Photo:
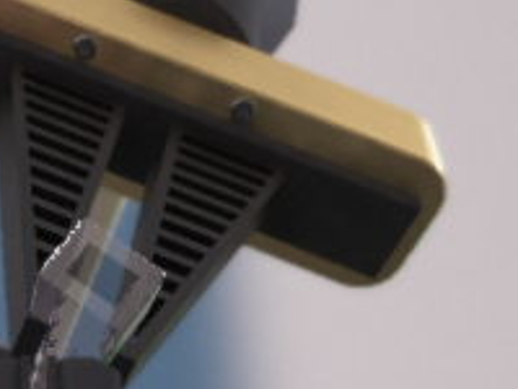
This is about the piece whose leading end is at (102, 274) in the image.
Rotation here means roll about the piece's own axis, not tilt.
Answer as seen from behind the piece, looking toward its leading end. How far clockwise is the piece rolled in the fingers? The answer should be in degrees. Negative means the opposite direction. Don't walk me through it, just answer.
-16
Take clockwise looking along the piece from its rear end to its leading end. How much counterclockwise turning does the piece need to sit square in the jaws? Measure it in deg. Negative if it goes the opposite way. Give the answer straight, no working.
-16
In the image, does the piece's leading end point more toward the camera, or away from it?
toward
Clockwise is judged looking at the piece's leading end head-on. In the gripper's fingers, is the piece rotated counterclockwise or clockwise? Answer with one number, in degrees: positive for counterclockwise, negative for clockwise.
-16
